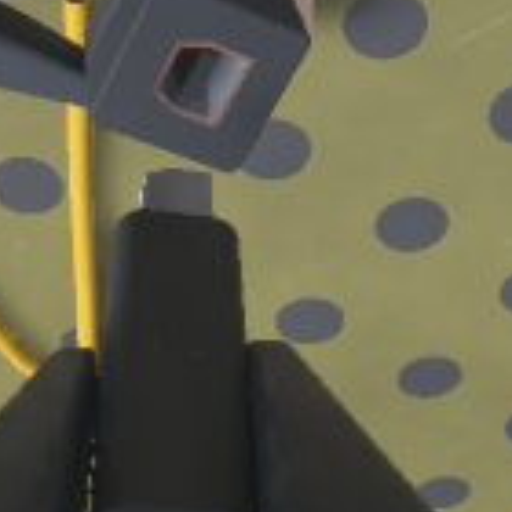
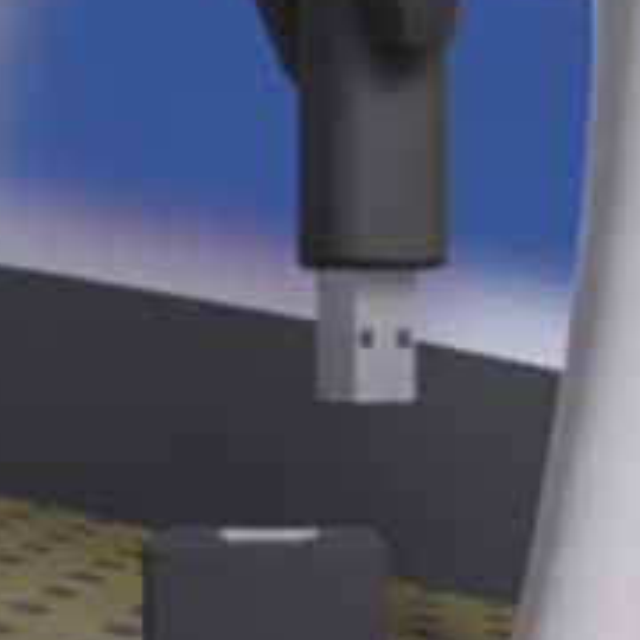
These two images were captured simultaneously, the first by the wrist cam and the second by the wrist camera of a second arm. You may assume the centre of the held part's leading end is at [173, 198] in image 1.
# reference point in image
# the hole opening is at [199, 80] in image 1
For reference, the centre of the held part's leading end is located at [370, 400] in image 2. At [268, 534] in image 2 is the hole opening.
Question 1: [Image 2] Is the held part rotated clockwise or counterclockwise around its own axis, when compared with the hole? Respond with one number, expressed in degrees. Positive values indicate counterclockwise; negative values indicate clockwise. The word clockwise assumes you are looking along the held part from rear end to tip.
+18.1
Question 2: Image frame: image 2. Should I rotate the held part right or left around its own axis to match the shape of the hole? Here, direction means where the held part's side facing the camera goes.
left
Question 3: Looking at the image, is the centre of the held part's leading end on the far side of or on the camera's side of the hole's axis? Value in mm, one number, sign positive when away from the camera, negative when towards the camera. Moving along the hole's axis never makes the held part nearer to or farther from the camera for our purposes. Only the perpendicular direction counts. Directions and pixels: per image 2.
-0.1
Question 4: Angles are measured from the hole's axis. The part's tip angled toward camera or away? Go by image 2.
away
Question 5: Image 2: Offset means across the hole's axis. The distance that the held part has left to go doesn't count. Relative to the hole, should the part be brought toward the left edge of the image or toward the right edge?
It should be brought toward the left edge.
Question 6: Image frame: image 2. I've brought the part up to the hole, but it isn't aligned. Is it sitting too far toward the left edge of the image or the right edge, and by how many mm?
The right edge, 9.3 mm
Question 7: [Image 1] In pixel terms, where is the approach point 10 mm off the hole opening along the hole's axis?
[209, 122]
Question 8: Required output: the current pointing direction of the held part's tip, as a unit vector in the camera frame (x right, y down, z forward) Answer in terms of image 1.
[-0.02, -0.50, 0.86]
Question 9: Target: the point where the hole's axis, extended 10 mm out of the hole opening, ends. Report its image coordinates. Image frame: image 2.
[267, 425]
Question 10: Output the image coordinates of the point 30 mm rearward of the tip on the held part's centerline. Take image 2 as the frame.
[370, 73]
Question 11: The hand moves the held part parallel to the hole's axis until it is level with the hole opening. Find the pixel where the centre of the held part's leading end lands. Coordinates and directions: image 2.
[369, 534]
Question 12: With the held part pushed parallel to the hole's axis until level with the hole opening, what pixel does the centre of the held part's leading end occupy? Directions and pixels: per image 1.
[164, 142]
